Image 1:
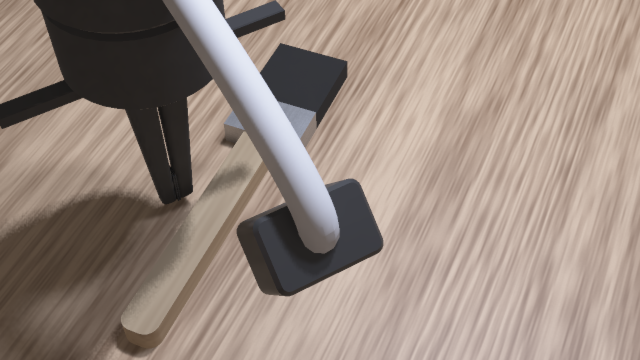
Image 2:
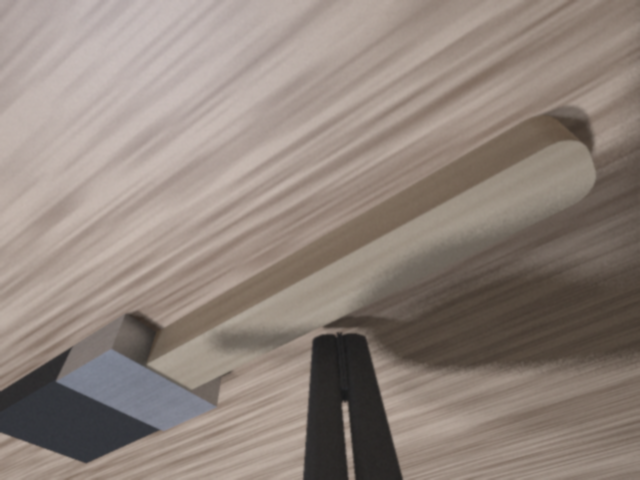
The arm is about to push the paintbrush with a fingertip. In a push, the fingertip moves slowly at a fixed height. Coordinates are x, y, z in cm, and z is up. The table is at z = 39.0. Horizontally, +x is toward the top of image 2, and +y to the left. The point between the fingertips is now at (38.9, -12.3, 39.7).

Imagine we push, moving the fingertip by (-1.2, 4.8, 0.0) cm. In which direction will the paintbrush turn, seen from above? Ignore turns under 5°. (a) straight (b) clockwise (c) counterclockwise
a

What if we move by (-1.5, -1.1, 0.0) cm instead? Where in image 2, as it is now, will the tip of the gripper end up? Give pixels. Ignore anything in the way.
(370, 366)

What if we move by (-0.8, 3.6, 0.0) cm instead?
(224, 359)
